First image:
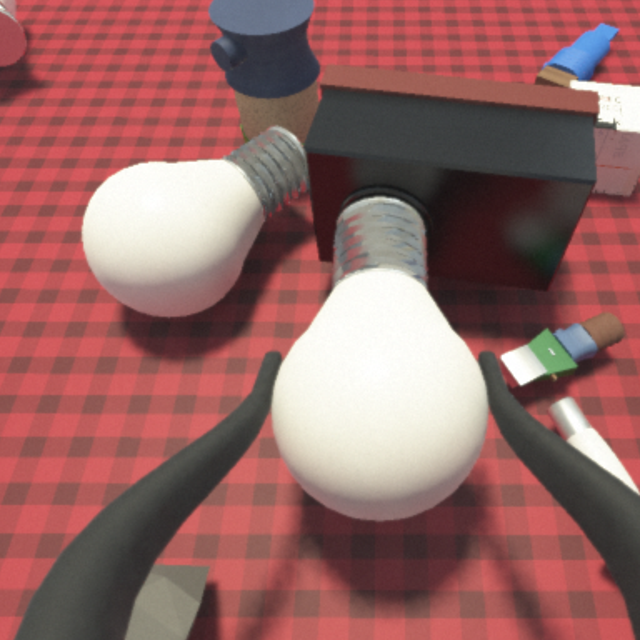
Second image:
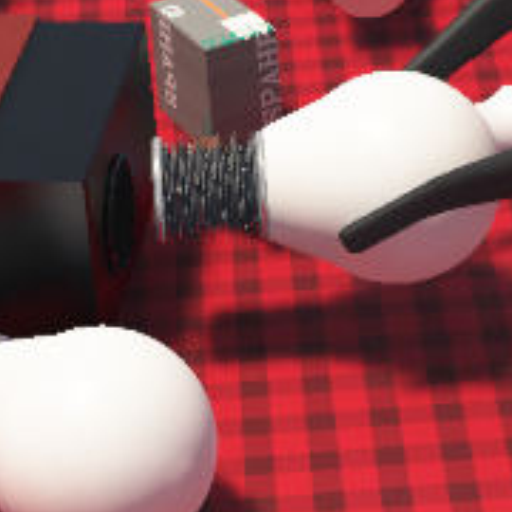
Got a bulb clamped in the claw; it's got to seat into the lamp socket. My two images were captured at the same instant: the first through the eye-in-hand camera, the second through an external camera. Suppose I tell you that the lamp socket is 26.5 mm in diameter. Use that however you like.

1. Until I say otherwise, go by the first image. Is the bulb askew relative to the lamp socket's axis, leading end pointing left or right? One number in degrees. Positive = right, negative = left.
-9.9

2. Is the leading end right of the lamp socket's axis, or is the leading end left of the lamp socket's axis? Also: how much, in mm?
Left, 1.4 mm

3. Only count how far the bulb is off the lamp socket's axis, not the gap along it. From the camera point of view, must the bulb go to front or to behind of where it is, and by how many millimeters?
To behind, 7.1 mm

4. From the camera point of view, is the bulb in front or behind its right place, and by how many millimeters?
In front, 7.1 mm
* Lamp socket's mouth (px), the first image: (385,226)
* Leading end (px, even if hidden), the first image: (380,228)
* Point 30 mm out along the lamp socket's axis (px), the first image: (367,304)
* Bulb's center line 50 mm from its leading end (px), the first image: (380,385)
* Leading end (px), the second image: (154,190)
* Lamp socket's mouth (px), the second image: (123,215)
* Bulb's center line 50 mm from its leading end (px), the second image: (368,178)
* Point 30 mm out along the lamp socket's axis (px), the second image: (249,217)
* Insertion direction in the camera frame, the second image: [-0.99, 0.00, 0.17]
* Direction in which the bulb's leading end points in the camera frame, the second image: [-1.00, 0.06, 0.01]
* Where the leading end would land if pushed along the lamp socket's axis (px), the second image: (120,190)
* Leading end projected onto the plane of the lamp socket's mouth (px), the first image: (384,208)
